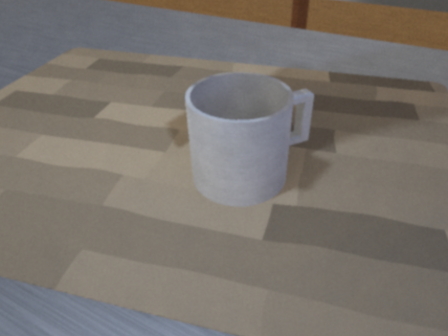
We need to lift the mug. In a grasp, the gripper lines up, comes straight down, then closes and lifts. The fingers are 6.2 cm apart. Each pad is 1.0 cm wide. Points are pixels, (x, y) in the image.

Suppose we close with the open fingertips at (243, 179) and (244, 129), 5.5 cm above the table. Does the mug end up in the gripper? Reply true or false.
true
